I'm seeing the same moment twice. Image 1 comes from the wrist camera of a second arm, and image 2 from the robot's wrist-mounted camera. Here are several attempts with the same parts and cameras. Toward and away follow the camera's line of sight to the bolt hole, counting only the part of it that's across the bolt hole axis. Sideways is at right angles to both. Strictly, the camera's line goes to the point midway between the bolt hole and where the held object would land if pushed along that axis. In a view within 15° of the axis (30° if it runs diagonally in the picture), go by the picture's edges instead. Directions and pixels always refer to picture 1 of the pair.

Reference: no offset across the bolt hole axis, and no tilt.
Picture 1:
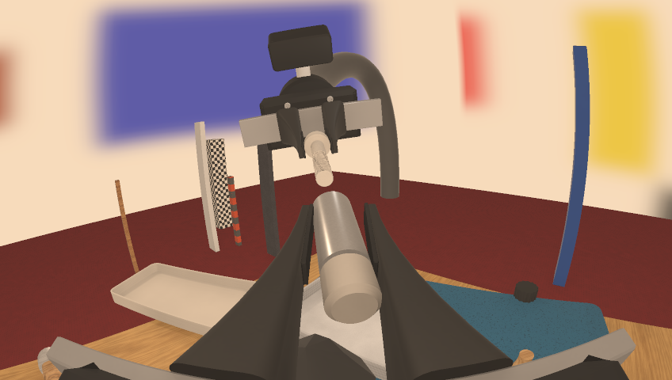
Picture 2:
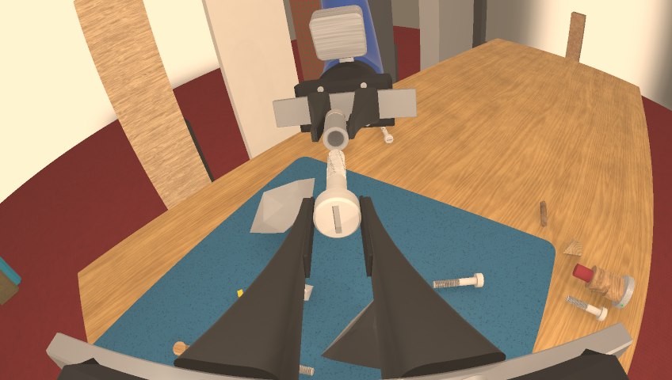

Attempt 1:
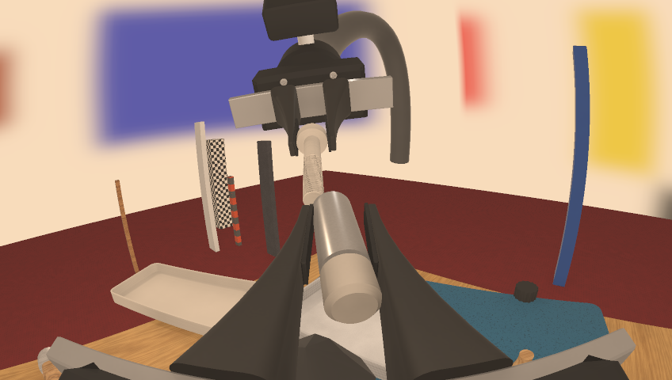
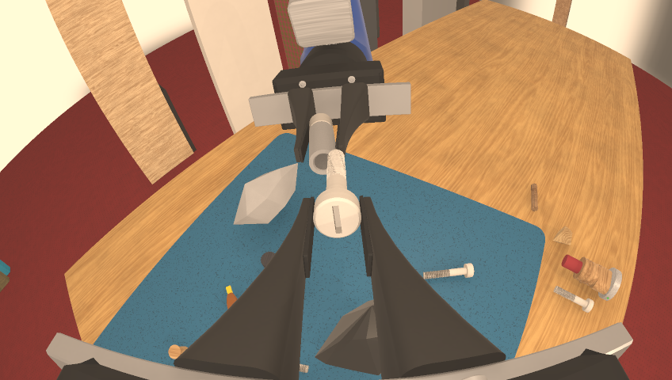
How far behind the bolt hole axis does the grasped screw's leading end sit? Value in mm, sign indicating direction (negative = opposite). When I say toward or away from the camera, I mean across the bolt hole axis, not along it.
-3.8
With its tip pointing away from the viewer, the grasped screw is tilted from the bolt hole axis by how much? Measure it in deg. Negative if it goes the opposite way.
9
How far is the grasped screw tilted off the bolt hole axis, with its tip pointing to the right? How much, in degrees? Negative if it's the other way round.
-4
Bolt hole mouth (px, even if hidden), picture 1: (331, 208)
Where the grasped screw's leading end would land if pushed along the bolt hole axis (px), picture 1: (313, 202)

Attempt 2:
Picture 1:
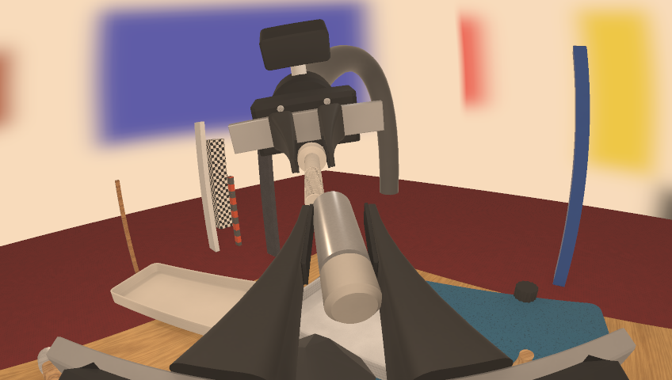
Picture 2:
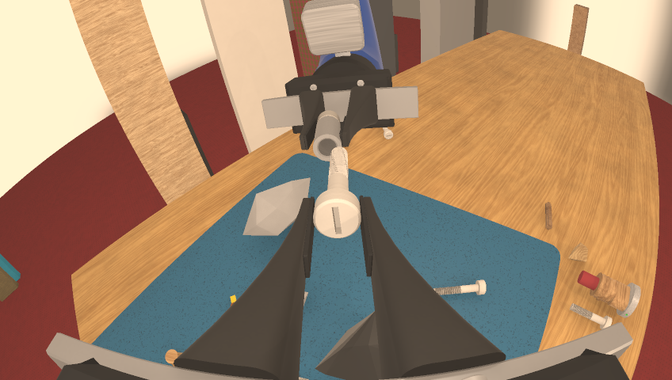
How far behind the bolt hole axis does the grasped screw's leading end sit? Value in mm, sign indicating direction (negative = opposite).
0.3
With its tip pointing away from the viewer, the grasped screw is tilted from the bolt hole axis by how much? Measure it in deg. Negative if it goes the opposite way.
0
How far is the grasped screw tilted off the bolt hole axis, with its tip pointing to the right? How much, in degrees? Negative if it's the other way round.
-2
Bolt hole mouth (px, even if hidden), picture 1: (331, 208)
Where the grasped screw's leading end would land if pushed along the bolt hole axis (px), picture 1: (316, 212)

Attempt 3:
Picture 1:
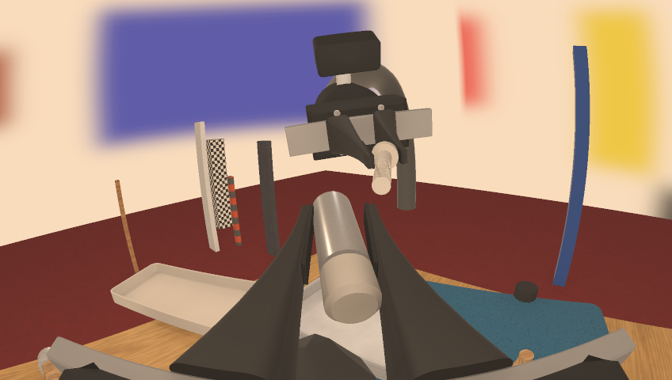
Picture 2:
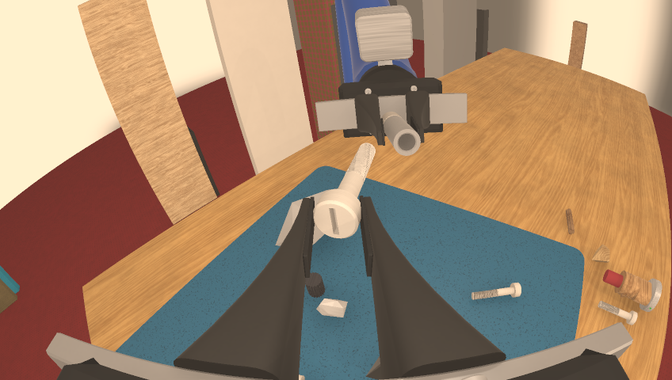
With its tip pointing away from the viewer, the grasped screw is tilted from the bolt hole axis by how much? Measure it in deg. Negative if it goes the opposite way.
-12
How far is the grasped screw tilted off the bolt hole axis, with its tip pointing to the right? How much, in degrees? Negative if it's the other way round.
-14
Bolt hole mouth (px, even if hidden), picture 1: (331, 208)
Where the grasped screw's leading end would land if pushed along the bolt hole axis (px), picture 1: (389, 199)
